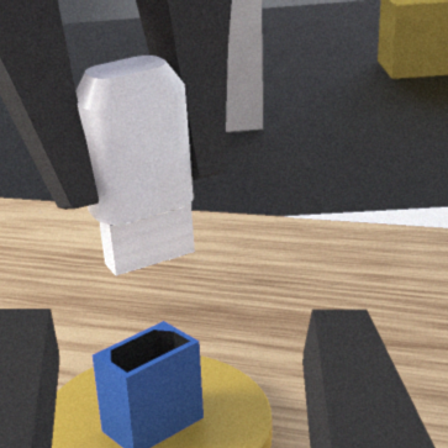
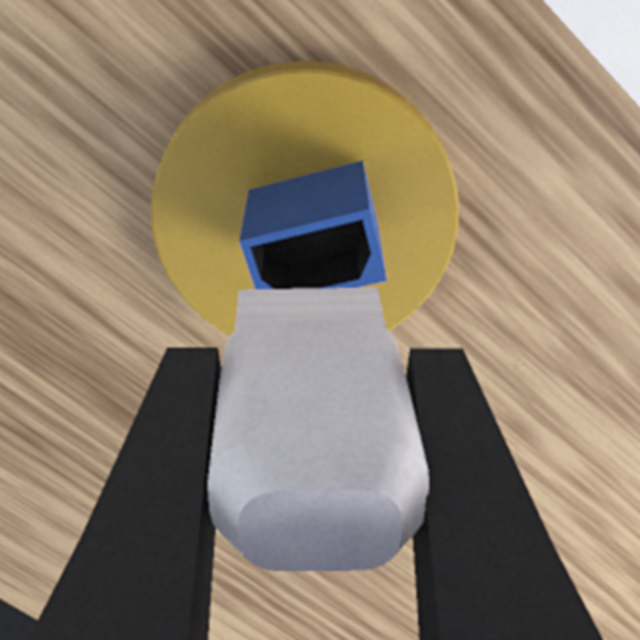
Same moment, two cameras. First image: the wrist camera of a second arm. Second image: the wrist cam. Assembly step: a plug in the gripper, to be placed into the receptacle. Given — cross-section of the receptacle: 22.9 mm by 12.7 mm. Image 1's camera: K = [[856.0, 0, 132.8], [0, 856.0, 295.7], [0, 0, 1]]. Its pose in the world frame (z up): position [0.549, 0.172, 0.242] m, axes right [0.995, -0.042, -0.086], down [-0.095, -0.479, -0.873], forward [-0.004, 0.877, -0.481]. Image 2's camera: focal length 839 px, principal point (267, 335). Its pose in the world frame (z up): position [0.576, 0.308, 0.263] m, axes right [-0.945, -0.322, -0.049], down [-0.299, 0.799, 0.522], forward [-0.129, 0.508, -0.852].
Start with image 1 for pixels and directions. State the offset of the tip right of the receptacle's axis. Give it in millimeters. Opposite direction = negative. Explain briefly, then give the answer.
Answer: Tip at (146, 254), receptacle at (145, 348)
Gap along the axis ≈ 31.3 mm
Pushed straight in, it lands at (155, 354)
Its miss has a component of 8.7 px right
Scale that way ≈ 3.53 px/mm
Offset = 8.7 / 3.53 = 2.5 mm
So: +2.5

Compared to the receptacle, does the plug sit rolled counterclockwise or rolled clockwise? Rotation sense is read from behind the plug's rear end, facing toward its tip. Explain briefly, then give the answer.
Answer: Across its tip, its midline runs from (107, 266) to (184, 243)
Matched to the receptacle, that would run from (112, 270) to (178, 239)
So it's rolled about 15° clockwise
So: Clockwise

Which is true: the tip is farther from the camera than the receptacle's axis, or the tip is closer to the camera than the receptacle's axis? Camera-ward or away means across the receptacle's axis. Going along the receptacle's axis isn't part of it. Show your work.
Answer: Image 1: tip at (146, 254), receptacle at (145, 348)
Image 2: tip at (307, 321), receptacle at (313, 261)
Let g be the gap along the axis, d the offset away from image 1's camera, and s the offset to the right in image 1
s ≈ 2.5 mm
In image 1 it looks 24.4 mm out along the axis: 0.85 g + 0.53 d = 24.4
In image 2 it looks 9.9 mm out along the axis: 0.44 g + 0.84 d - 0.32 s = 9.9
Solving: g = 30.8 mm, d = -3.4 mm
So: Closer

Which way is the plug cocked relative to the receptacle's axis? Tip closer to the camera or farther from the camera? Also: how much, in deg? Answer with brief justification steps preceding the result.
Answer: Tip at (146, 254)
50 mm back along its center line: (125, 67)
If it were straight, that would be at (129, 64)
The difference has a component of 2.2 px closer to the camera
At about 1.05 px/mm, that's 2.2 / 1.05 = 2.1 mm
Its rear end leans asin(2.1 / 50) = 2° that way, so its tip points farther from the camera
So: Farther, 2 degrees
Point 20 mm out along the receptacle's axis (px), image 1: (140, 286)
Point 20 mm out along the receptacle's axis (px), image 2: (313, 310)
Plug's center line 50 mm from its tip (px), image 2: (320, 531)
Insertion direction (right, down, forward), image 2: [0.05, -0.52, 0.85]
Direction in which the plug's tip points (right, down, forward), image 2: [0.01, -0.49, 0.87]
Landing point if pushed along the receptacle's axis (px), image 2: (309, 240)

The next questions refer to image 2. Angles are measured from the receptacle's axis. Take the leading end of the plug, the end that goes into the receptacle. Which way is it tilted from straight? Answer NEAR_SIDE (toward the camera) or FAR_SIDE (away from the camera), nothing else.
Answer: FAR_SIDE

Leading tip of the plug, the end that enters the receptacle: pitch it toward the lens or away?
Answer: Toward the lens

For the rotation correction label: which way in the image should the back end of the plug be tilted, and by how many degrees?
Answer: Left, 2°

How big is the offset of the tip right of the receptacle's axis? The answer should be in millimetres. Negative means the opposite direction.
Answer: -1.0
